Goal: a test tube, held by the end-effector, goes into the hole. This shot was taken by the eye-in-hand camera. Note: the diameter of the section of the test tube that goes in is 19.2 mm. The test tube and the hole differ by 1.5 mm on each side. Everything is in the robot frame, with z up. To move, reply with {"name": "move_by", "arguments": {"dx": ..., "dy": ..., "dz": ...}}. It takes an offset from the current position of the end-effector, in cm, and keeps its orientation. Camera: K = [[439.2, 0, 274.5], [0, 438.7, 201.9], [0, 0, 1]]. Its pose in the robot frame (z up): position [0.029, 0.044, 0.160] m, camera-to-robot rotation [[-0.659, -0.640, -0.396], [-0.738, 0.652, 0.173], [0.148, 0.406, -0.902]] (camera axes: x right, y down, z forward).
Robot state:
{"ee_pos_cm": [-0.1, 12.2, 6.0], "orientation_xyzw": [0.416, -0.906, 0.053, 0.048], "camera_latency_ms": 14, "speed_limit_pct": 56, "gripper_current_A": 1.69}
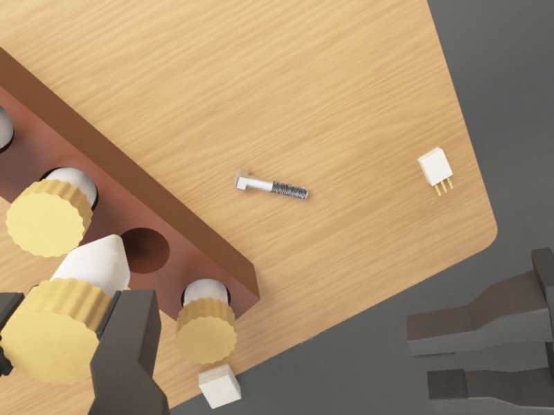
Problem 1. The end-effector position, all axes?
[-0.1, 12.2, 6.0]
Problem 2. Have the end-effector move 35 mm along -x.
{"name": "move_by", "arguments": {"dx": -3.5, "dy": 0.0, "dz": 0.0}}
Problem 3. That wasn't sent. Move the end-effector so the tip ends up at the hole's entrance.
{"name": "move_by", "arguments": {"dx": -1.8, "dy": 1.3, "dz": -3.1}}
